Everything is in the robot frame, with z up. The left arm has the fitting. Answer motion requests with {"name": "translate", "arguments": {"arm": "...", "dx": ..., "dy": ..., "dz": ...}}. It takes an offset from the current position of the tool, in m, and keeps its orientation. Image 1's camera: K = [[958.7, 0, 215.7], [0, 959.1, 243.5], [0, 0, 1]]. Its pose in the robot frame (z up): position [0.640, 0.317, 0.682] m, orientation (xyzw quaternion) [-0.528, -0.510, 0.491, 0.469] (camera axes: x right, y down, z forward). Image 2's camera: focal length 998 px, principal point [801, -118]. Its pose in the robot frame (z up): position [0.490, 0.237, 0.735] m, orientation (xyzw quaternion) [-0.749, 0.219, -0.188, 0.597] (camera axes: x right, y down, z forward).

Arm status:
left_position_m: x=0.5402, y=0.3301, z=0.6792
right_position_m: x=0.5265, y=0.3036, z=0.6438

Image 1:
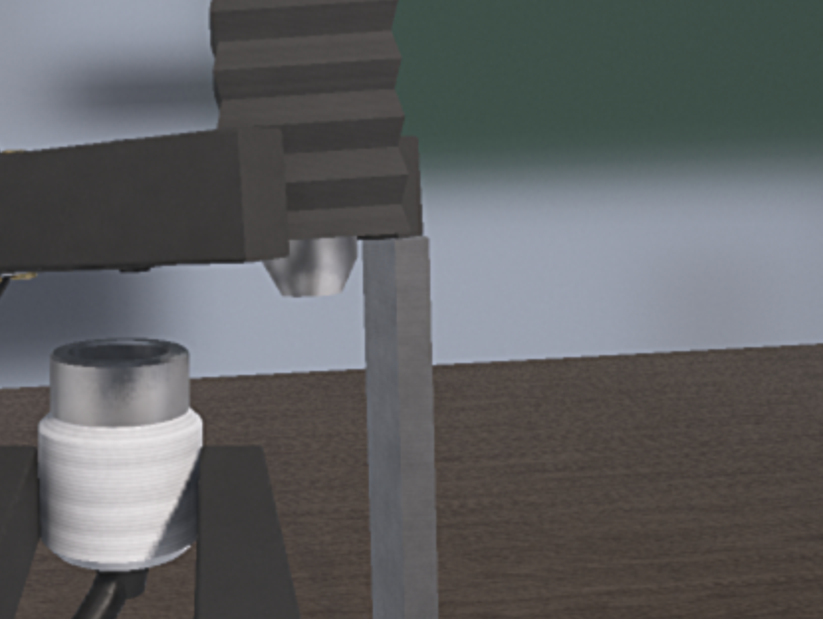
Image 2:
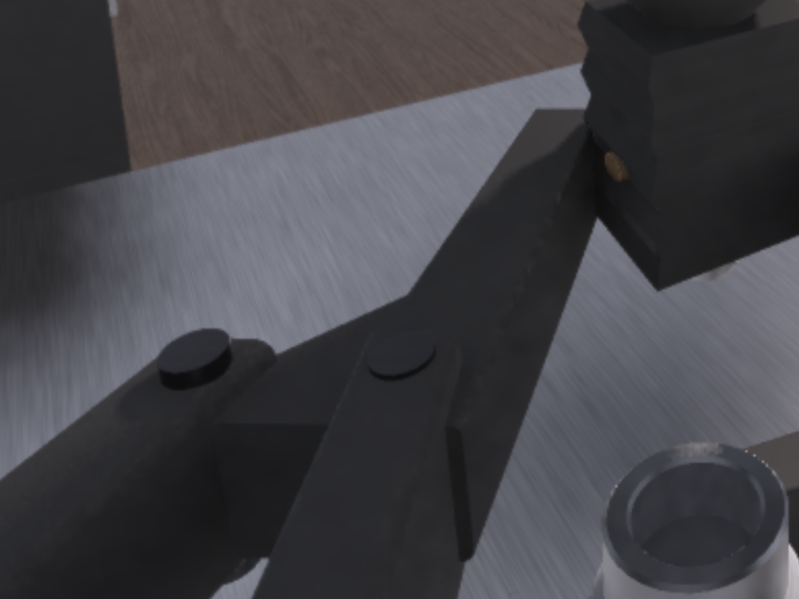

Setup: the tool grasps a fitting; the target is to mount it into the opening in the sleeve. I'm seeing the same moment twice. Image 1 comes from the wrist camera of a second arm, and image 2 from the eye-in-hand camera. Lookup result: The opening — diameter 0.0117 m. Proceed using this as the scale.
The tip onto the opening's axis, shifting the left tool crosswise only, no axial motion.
{"name": "translate", "arguments": {"arm": "left", "dx": -0.0130, "dy": -0.0219, "dz": 0.0009}}

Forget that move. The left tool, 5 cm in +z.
{"name": "translate", "arguments": {"arm": "left", "dx": 0.0000, "dy": 0.0000, "dz": 0.0500}}
